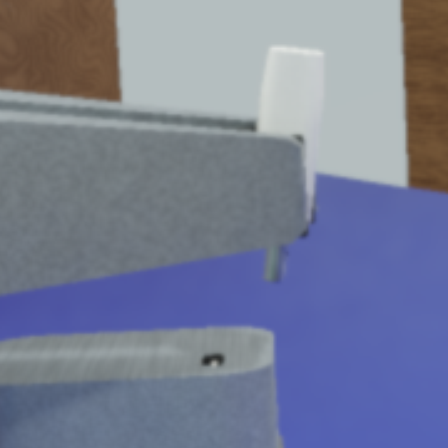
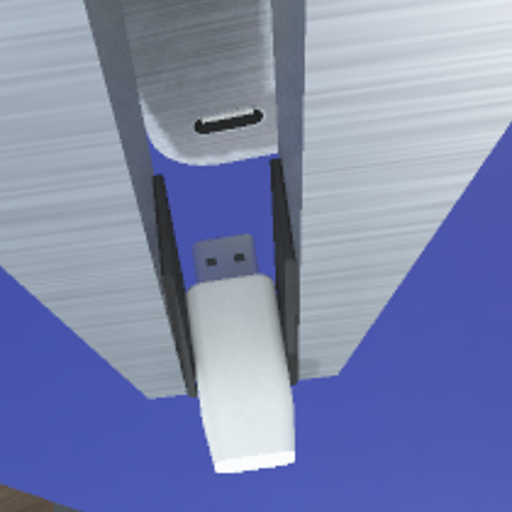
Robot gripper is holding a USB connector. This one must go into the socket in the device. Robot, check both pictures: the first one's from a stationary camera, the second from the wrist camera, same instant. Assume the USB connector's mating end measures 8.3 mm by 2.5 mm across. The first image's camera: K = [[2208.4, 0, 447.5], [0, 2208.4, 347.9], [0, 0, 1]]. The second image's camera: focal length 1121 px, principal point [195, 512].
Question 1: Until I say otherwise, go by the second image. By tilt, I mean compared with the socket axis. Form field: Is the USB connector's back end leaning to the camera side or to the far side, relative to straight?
The back end leans 8° to the far side.
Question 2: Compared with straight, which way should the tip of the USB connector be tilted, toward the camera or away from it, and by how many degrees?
Away from the camera, 8°
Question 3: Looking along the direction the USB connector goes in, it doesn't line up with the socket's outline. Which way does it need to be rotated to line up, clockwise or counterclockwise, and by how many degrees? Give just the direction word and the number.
counterclockwise 5
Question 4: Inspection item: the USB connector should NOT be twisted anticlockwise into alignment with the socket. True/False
False
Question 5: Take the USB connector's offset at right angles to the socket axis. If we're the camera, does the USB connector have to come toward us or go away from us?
toward us
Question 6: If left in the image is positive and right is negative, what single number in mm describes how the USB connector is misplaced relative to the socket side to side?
+3 mm
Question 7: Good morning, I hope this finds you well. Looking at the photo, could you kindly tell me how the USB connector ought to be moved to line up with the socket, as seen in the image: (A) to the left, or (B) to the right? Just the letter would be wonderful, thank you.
B
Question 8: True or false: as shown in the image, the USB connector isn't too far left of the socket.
False
